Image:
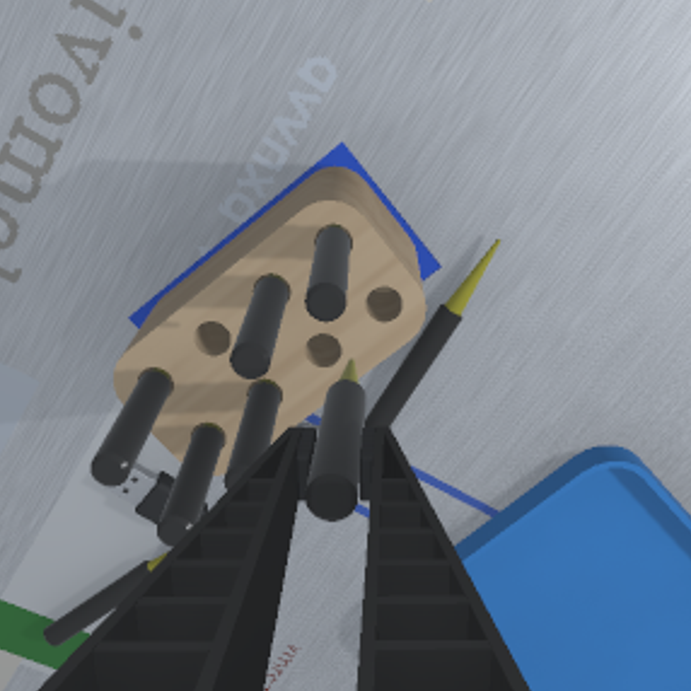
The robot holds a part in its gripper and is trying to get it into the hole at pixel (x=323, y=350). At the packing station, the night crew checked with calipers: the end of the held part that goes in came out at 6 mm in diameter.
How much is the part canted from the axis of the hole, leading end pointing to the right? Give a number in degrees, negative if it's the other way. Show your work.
Leading end at [351, 360]
50 mm back along its center line: [339, 442]
If it were straight, that would be at [347, 460]
The difference has a component of 9.3 px to the left
At about 5.6 px/mm, that's 9.3 / 5.6 = 1.7 mm
Its back end leans asin(1.7 / 50) = 2° that way, so its leading end points to the right
Final answer: 2
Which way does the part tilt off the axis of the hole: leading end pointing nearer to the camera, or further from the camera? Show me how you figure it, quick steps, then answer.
If it were straight, the part would be seen about 21° from end-on
It's seen about 17° from end-on
Its back end leans 21 - 17 = 4° nearer to the camera, so its leading end points further from the camera
Final answer: Further
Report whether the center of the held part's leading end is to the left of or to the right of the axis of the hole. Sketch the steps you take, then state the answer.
Leading end at [351, 360], hole at [323, 350]
Gap along the axis ≈ 27.5 mm
Pushed straight in, it lands at [353, 322]
Its miss has a component of 27.5 px to the right
Scale that way ≈ 3.93 px/mm
Offset = 27.5 / 3.93 = 7.0 mm
Final answer: Right
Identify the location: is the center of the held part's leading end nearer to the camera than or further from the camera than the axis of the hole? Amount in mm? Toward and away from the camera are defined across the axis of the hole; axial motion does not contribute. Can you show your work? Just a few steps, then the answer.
Leading end at [351, 360], hole at [323, 350]
Gap along the axis ≈ 27.5 mm
Pushed straight in, it lands at [353, 322]
Its miss has a component of 31.3 px nearer to the camera
Scale that way ≈ 3.7 px/mm
Offset = 31.3 / 3.7 = 8.5 mm
Final answer: 8.5 mm nearer
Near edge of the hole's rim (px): [324, 333]
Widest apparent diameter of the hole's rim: 37 px
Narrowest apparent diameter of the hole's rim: 34 px
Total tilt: 4 deg
